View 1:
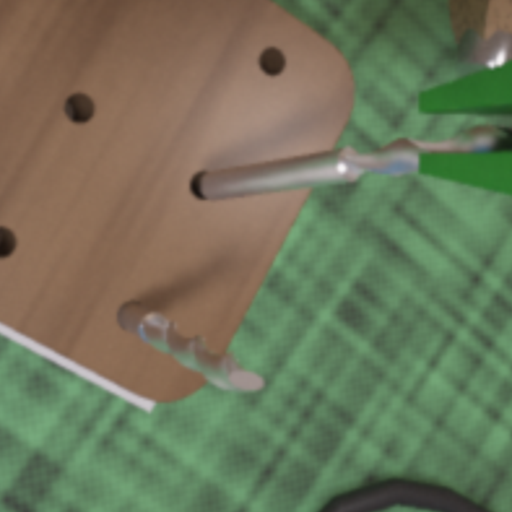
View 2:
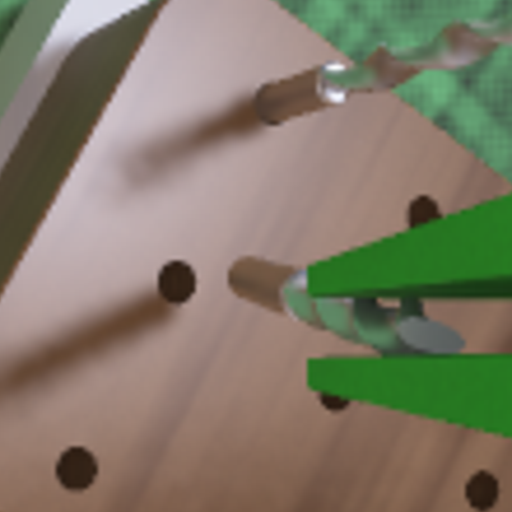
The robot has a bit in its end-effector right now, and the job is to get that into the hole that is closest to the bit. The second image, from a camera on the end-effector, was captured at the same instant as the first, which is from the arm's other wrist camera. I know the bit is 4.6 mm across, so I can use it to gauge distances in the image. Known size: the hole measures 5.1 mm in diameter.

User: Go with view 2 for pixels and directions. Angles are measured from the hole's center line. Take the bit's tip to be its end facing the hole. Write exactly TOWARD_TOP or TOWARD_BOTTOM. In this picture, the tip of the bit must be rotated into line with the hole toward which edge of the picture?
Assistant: TOWARD_BOTTOM
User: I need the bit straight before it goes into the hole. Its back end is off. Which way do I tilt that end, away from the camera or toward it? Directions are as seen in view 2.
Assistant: Away from the camera.
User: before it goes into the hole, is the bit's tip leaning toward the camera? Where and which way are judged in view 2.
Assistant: no
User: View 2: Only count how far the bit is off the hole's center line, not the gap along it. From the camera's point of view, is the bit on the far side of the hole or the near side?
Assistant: The far side
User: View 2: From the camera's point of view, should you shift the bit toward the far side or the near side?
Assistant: The near side
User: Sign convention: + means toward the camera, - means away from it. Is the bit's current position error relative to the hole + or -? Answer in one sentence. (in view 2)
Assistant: The error is -.
